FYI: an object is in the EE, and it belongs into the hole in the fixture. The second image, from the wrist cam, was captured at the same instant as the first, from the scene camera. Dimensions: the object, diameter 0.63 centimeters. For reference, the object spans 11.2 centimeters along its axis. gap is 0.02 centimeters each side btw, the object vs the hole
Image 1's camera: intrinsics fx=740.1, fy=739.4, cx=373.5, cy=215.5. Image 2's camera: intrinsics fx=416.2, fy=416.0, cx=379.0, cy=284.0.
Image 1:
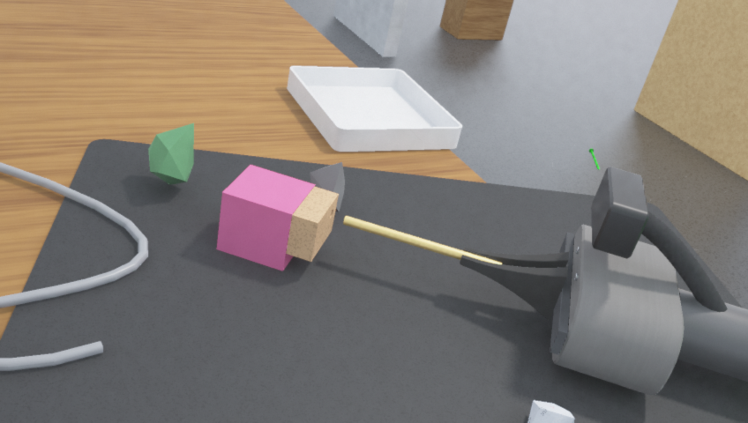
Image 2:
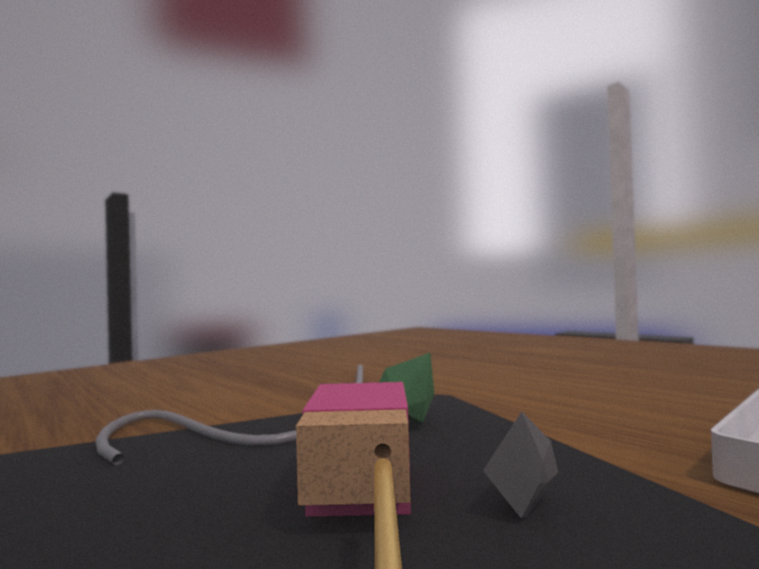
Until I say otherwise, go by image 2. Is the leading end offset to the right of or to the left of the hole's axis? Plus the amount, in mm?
Right, 0.1 mm

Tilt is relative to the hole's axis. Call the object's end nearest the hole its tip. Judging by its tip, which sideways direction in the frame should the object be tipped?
Right

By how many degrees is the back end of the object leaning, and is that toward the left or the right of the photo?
2°, toward the right.

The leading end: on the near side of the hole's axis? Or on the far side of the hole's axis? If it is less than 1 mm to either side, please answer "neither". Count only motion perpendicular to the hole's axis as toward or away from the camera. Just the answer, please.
Far side

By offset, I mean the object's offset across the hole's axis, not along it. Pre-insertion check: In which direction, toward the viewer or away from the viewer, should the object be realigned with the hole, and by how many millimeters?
Toward the viewer, 1.7 mm
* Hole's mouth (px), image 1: [331, 213]
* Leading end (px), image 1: [344, 220]
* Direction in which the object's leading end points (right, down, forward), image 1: [-0.95, -0.29, 0.11]
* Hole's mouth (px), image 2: [382, 451]
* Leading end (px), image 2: [382, 467]
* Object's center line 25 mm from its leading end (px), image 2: [384, 501]
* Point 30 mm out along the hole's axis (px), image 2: [382, 488]
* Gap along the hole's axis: 10.0 mm
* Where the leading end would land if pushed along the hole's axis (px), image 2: [383, 456]
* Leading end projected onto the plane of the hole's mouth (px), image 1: [331, 215]

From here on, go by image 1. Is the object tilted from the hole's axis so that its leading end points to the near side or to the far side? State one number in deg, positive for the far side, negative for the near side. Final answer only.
-1
